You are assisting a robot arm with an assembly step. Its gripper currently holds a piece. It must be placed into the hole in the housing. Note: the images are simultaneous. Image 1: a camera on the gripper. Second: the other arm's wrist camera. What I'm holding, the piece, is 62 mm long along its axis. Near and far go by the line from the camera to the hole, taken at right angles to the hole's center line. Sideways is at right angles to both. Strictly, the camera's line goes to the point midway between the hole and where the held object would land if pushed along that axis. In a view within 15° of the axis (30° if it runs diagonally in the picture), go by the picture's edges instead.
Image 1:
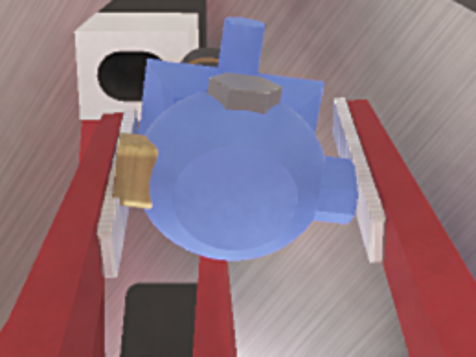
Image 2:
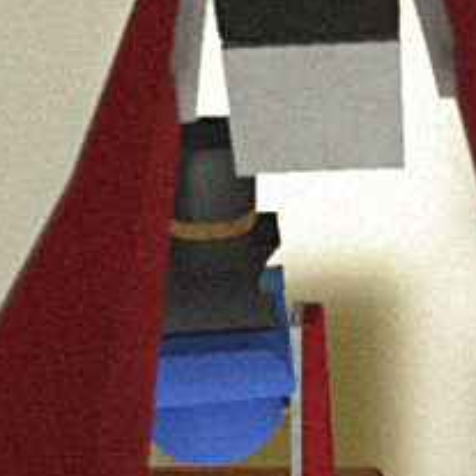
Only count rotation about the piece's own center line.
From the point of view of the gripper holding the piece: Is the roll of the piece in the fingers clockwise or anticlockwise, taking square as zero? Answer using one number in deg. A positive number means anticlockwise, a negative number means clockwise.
-11

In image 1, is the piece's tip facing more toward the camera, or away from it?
Away
